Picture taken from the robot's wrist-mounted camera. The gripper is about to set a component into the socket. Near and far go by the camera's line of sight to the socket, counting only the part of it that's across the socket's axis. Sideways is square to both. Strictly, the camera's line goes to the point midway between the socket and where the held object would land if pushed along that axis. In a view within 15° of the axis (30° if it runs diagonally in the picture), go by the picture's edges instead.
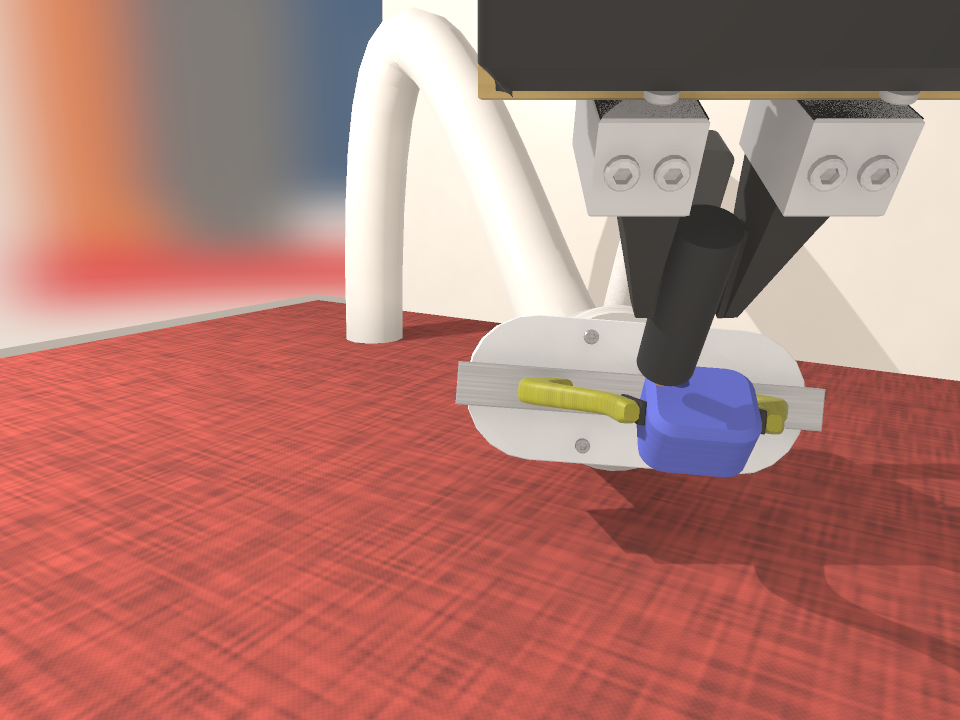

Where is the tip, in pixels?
(660, 378)

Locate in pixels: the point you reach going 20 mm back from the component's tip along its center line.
(679, 320)

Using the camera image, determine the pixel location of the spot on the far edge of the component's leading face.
(663, 370)

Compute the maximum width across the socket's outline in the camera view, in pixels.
25

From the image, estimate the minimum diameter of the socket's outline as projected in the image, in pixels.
17

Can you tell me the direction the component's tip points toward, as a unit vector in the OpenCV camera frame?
[0.00, 0.65, 0.76]

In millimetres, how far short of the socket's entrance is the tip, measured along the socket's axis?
3.2 mm

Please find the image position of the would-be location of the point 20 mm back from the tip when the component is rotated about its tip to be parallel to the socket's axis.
(678, 317)

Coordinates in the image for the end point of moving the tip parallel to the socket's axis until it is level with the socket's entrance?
(658, 387)

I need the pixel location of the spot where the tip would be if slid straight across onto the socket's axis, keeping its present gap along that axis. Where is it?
(681, 370)

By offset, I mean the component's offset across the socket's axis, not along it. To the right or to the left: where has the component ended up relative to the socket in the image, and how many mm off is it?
To the left, 4.1 mm

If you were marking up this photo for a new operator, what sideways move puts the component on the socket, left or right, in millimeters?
Right, 4.1 mm

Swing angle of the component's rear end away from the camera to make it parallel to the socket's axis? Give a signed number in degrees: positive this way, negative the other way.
2

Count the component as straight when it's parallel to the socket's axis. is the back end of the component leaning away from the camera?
no

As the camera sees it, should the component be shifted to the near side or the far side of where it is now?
the far side

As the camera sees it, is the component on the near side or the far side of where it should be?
the near side
